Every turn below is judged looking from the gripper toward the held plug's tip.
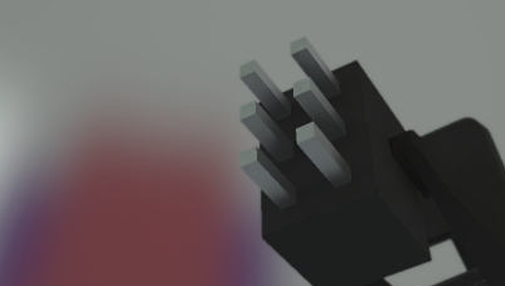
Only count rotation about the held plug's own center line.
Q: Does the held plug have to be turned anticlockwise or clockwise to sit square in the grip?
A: clockwise
